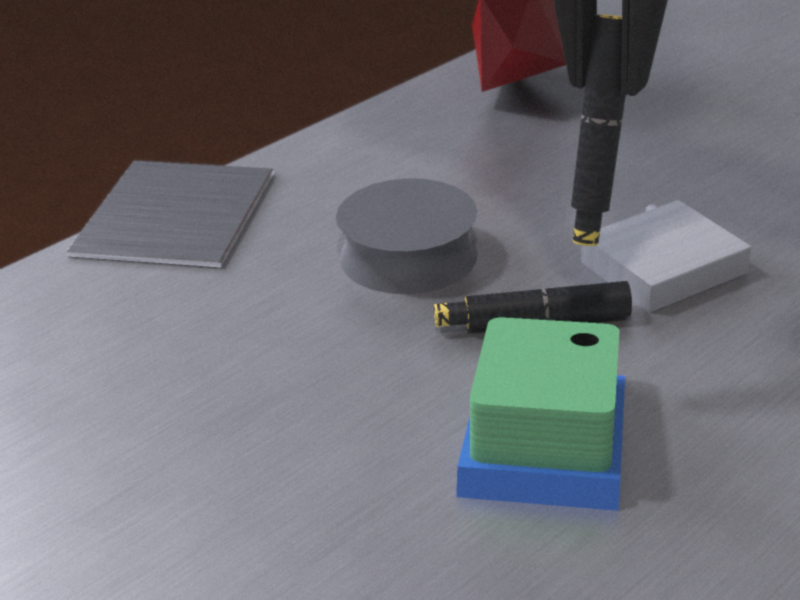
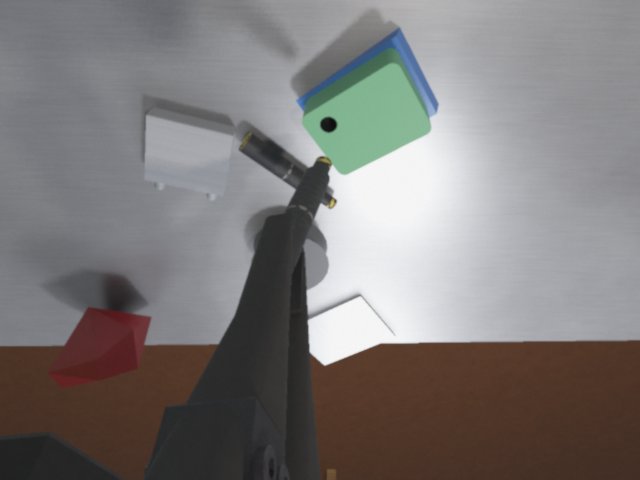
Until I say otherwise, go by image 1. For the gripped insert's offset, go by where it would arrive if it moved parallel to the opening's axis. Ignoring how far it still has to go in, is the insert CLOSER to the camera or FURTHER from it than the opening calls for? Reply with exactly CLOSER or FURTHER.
FURTHER
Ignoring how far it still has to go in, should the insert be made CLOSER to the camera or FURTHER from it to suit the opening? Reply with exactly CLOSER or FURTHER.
CLOSER
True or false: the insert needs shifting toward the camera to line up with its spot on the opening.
True
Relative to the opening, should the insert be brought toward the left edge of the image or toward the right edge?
It should be brought toward the right edge.
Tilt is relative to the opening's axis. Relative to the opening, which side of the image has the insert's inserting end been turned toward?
Left
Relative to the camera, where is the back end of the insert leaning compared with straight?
Away from the camera
